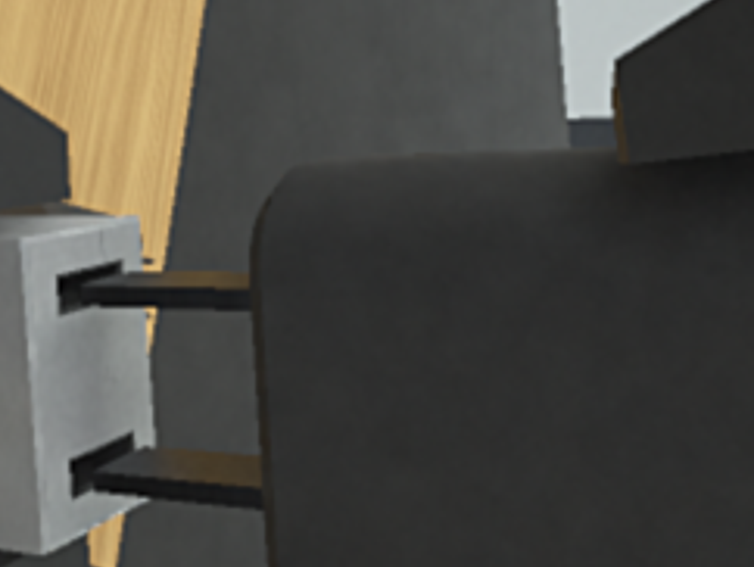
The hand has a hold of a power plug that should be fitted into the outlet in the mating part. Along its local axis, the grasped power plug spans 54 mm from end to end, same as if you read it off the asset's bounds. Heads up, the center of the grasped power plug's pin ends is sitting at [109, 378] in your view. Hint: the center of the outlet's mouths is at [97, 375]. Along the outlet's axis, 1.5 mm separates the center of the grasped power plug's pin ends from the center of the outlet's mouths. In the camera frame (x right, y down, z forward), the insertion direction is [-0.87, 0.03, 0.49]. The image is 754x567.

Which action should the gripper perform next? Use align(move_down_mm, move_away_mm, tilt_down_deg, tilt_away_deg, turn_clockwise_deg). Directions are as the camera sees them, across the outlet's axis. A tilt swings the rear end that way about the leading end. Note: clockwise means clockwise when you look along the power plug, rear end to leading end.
align(-0.1, 0.6, 1, -2, 0)
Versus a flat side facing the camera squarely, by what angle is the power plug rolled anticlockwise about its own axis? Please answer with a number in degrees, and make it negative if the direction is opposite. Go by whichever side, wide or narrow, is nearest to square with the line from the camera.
15
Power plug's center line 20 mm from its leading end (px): [373, 393]
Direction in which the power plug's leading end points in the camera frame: [-0.89, 0.03, 0.45]
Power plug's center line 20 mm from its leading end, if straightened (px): [368, 396]
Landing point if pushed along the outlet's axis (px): [92, 377]
